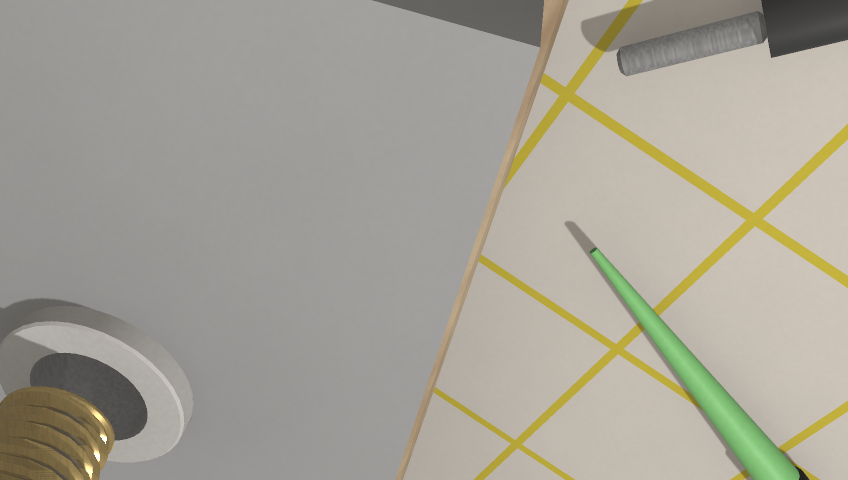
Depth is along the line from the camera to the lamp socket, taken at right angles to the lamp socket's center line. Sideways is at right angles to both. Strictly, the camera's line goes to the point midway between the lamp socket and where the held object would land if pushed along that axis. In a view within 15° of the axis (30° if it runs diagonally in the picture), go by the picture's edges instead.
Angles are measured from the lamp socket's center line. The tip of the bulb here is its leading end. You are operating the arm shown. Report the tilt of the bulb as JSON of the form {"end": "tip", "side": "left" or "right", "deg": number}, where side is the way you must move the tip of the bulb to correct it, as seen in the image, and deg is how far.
{"end": "tip", "side": "right", "deg": 5}
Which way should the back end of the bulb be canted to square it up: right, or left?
It should be canted left.
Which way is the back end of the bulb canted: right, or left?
It's canted right.
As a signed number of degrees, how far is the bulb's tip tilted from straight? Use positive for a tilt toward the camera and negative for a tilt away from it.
-5°
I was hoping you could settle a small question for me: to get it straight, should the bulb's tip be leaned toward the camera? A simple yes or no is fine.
Yes
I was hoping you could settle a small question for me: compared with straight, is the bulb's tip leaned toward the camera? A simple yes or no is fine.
No
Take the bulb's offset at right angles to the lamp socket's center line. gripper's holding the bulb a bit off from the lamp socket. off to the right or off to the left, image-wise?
to the left
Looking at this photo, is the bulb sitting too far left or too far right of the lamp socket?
It's sitting too far left.
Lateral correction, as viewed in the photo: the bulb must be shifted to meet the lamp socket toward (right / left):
Right
